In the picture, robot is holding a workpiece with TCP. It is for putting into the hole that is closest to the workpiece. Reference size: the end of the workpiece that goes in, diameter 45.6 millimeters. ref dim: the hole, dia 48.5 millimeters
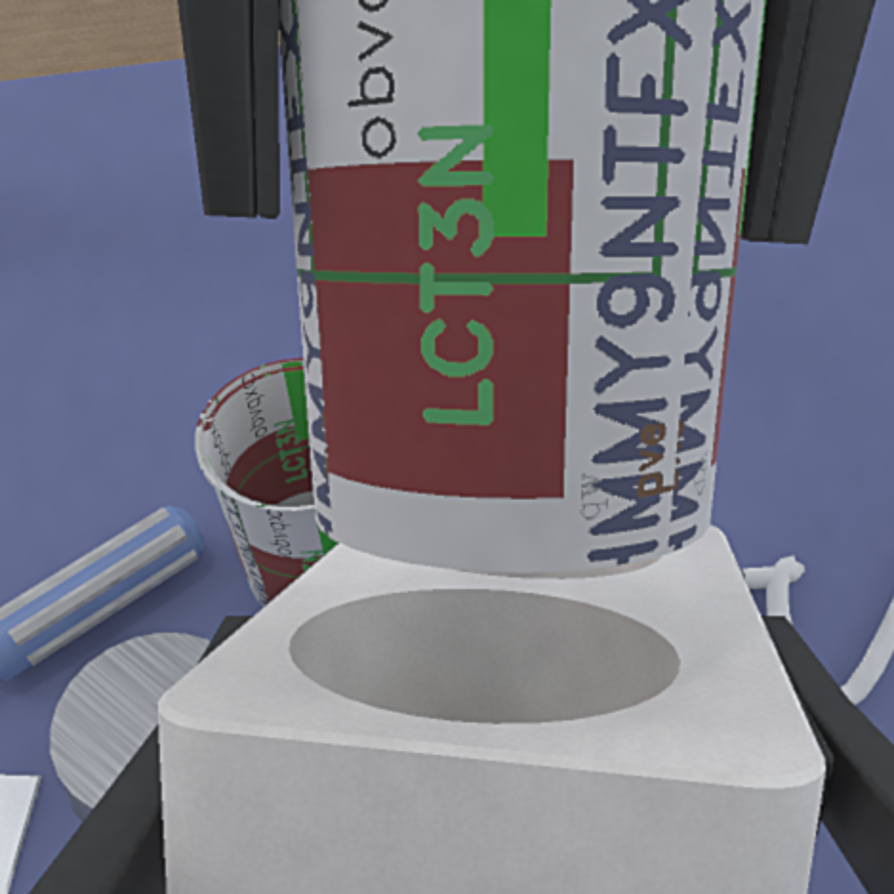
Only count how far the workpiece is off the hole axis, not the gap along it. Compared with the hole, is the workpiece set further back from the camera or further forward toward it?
Further forward

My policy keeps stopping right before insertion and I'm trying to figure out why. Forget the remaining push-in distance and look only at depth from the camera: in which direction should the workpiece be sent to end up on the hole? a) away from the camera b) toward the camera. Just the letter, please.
a

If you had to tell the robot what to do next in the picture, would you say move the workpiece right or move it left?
I'd say move it left.

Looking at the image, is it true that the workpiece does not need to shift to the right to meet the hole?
Yes

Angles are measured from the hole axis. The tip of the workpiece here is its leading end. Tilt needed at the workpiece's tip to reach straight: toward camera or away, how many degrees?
Toward, 3°

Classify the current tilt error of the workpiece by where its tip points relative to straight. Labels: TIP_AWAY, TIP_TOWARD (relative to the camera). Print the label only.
TIP_AWAY

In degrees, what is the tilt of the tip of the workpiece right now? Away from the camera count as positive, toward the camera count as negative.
+3°

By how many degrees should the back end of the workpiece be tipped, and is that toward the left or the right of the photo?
2°, toward the right.

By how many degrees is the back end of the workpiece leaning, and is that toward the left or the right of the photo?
2°, toward the left.
